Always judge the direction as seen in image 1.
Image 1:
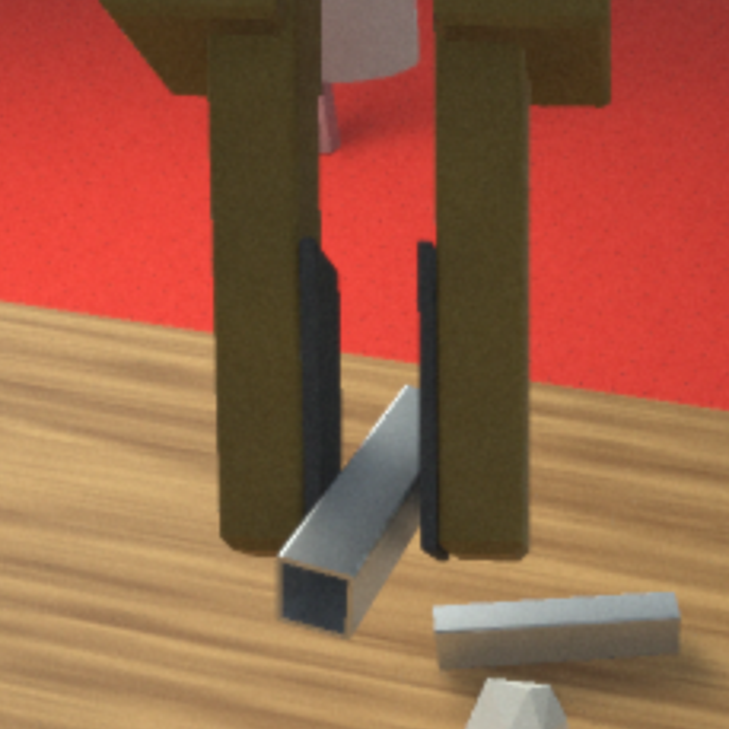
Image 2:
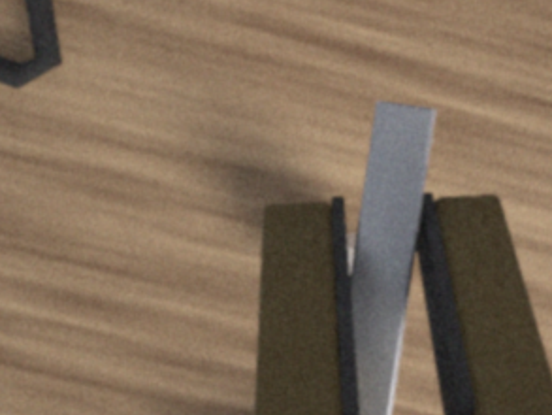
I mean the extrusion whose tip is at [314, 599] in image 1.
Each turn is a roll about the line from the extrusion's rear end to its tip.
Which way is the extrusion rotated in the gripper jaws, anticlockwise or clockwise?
Clockwise
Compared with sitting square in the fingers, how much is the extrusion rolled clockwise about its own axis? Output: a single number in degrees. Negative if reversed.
11
